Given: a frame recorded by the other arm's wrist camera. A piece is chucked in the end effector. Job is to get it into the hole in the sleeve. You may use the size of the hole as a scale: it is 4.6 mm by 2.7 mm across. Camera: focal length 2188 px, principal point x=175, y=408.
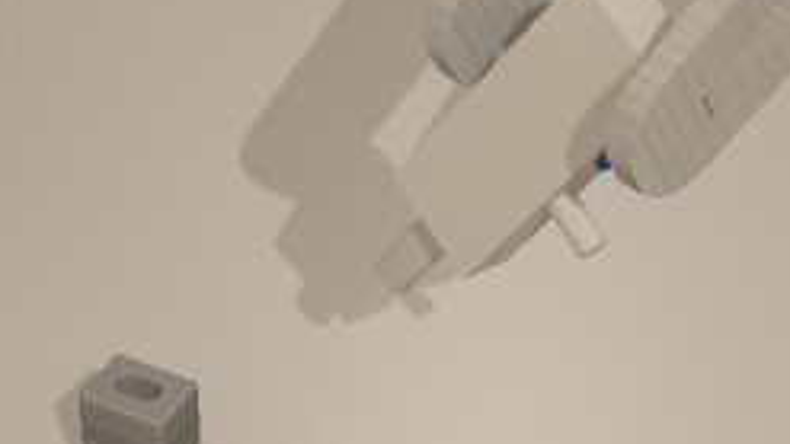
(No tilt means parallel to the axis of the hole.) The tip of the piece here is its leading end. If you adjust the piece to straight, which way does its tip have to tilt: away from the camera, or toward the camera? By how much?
Toward the camera, 19 degrees

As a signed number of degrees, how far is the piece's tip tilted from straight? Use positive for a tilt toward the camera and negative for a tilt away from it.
-19°

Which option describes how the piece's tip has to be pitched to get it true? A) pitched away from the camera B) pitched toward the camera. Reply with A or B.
B

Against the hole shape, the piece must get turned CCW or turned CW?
CCW

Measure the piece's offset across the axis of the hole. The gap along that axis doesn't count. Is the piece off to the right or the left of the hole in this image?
The right

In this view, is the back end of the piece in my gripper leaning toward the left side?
No

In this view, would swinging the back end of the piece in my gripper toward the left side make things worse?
No

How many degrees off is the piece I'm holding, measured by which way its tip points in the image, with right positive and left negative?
-27°

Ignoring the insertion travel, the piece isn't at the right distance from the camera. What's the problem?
It's too far from the camera.

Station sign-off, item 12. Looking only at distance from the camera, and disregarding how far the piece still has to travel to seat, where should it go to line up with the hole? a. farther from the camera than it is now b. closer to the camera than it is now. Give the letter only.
b

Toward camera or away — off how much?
5 mm away from the camera.
